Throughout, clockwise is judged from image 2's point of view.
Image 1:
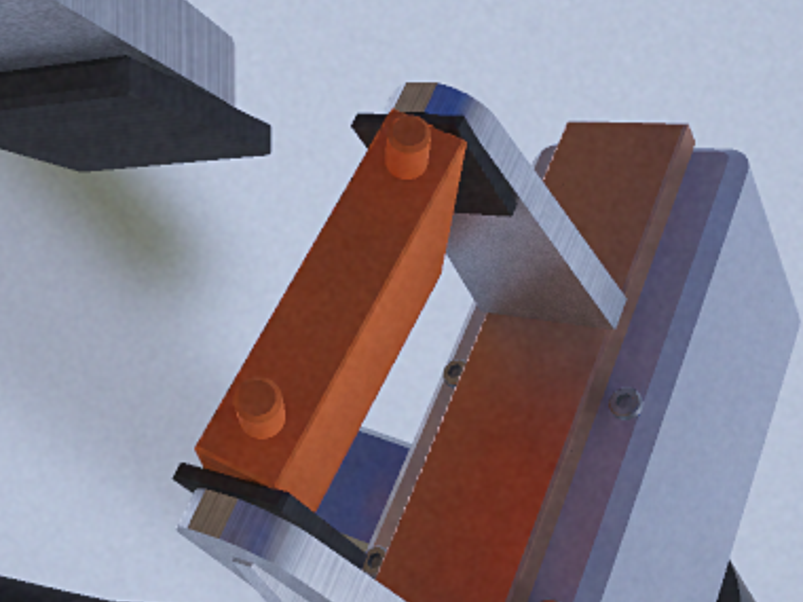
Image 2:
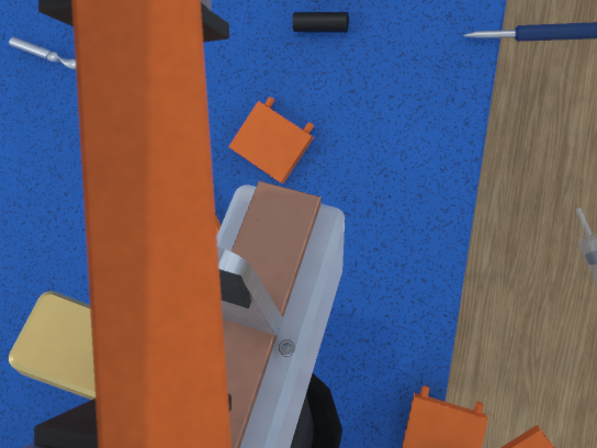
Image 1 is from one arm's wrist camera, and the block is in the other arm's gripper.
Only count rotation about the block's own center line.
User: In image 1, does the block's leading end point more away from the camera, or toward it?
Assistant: Toward
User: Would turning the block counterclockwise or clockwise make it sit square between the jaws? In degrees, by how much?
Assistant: Clockwise, 4°
